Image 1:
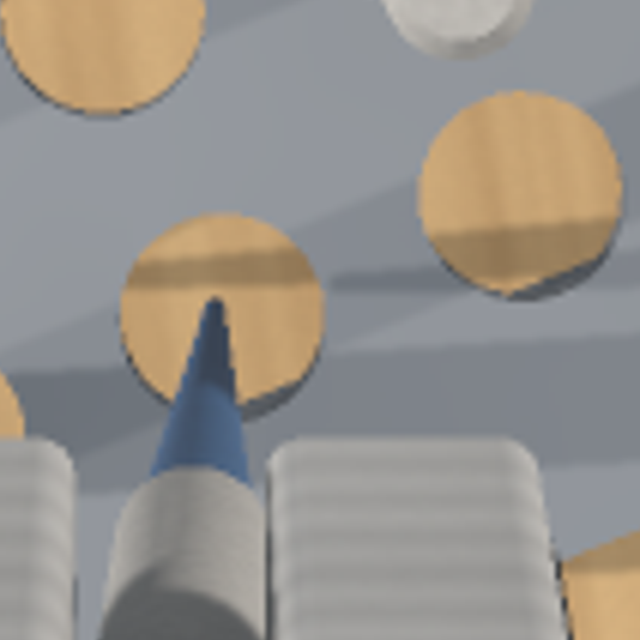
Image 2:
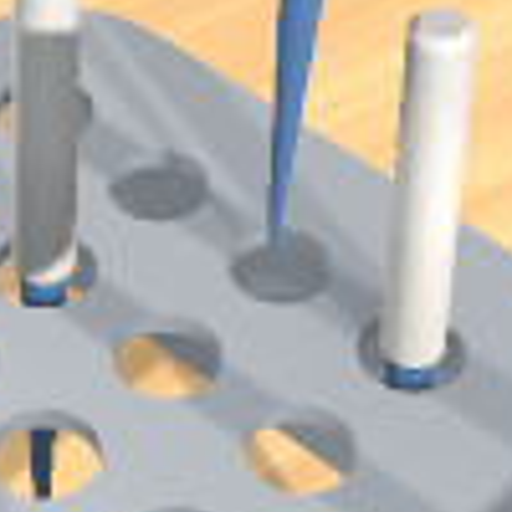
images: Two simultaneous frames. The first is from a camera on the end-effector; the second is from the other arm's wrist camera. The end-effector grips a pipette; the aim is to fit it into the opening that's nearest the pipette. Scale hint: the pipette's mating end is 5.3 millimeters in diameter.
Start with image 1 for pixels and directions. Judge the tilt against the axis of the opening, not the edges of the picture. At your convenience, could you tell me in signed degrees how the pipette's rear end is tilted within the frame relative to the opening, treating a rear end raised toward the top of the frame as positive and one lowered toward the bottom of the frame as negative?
-2°
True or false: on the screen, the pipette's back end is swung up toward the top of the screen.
False
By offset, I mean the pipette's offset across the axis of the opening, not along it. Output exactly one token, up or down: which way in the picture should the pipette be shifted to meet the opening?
down
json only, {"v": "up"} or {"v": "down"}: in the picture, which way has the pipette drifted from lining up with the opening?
{"v": "up"}
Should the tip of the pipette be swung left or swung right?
It should be swung left.
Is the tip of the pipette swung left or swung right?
It's swung right.
